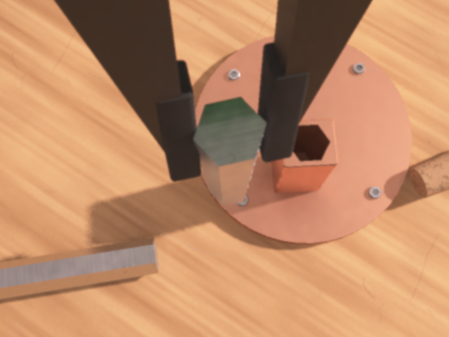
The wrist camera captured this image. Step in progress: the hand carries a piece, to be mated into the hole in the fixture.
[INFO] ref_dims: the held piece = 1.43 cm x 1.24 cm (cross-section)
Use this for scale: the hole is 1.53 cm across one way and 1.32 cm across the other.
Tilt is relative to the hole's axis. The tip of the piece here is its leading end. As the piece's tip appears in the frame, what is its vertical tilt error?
Tip tilted up
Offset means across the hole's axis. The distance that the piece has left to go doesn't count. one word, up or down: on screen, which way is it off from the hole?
down
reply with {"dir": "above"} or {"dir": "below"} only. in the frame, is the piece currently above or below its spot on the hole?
{"dir": "below"}
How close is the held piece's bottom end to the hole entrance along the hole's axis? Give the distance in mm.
4 mm
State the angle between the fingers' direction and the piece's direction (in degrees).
16°
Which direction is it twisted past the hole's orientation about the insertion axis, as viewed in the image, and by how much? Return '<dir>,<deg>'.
counterclockwise,9
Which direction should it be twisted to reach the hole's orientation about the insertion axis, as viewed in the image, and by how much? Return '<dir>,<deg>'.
clockwise,9
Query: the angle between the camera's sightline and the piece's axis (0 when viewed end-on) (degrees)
6°
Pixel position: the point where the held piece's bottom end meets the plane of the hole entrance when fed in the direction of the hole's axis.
(229, 188)
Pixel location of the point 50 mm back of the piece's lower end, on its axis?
(229, 164)
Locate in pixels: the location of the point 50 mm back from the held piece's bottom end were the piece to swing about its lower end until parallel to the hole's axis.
(231, 144)
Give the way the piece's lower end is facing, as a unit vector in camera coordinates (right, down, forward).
[0.00, 0.19, 0.98]
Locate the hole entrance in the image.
(308, 142)
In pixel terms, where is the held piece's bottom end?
(229, 185)
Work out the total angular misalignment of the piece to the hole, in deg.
6°
